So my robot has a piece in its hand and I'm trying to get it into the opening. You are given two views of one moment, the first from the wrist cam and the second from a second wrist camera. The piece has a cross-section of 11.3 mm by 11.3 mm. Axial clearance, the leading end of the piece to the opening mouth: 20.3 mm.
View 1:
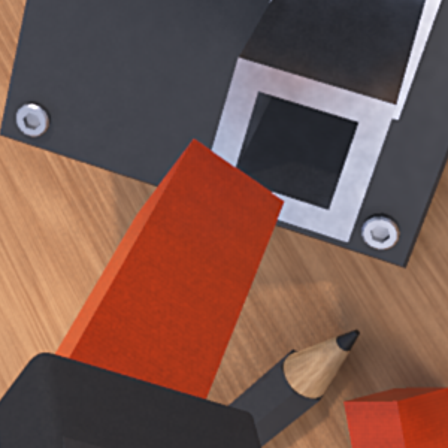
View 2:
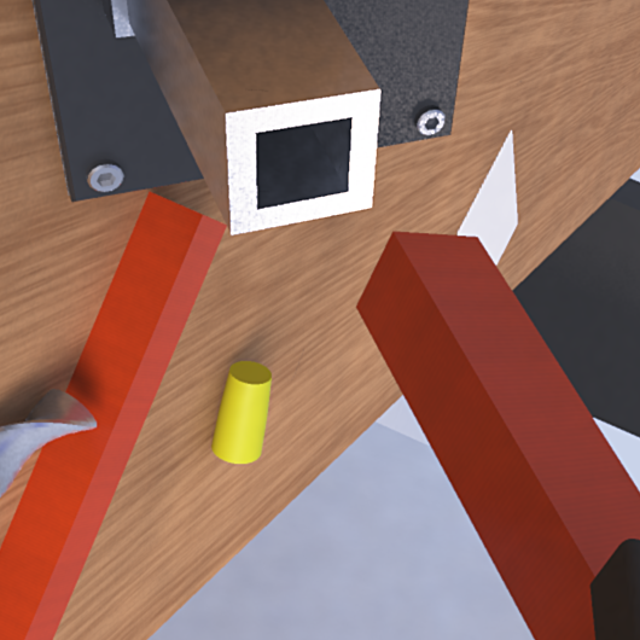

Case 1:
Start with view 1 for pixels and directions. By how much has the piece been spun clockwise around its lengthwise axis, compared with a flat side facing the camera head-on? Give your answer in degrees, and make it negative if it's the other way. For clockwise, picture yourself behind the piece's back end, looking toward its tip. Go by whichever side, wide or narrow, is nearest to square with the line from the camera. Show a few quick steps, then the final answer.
Across its tip, its midline runs from (164, 177) to (253, 239)
Square to the camera, that would run from (160, 184) to (258, 231)
So it's rolled about 10° clockwise
Answer: +10
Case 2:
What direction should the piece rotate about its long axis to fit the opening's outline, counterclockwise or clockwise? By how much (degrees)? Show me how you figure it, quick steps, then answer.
Across its tip, its midline runs from (164, 177) to (253, 239)
Matched to the opening, that would run from (157, 191) to (261, 225)
So it's rolled about 19° clockwise
Answer: 19 degrees counterclockwise
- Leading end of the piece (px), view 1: (209, 208)
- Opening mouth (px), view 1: (293, 151)
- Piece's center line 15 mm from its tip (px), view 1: (176, 274)
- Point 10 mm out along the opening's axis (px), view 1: (279, 187)
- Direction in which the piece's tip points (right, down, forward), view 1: [0.35, -0.42, 0.84]
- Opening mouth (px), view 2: (304, 163)
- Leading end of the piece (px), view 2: (416, 271)
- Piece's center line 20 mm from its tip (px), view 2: (492, 401)
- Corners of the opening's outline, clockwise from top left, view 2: (255, 132), (353, 116), (348, 192), (256, 210)
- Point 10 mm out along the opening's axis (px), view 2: (334, 219)
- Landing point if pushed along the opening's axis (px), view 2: (350, 157)
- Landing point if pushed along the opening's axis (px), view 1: (246, 133)
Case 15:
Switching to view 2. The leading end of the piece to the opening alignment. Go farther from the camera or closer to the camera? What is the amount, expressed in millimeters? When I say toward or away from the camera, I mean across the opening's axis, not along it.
2.7 mm closer
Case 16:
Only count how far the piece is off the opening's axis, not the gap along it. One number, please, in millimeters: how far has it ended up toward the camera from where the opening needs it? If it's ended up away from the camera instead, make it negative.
-2.7 mm
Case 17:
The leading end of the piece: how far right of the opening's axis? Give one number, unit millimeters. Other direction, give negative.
+5.2
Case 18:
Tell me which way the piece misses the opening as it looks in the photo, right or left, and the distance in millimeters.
Right, 5.2 millimeters
